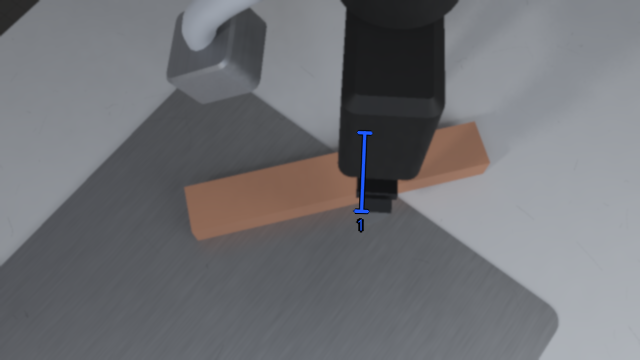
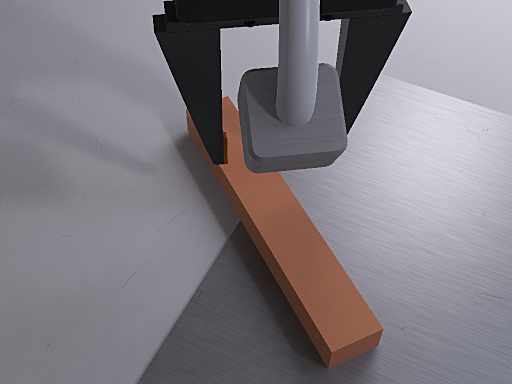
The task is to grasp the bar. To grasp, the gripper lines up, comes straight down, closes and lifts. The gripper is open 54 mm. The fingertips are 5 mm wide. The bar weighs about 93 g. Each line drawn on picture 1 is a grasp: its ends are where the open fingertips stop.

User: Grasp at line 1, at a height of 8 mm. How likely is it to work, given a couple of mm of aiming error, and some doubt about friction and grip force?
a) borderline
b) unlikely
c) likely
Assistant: c
